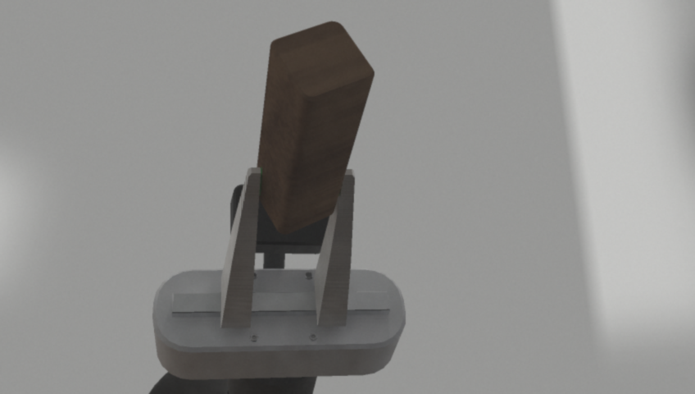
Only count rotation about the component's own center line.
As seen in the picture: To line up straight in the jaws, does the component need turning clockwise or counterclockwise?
Clockwise
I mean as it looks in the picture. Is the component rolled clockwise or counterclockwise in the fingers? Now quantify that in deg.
Counterclockwise, 26 degrees
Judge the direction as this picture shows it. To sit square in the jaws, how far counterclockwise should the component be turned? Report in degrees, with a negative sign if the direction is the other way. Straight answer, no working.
-26
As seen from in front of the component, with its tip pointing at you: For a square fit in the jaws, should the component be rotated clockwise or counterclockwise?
Clockwise
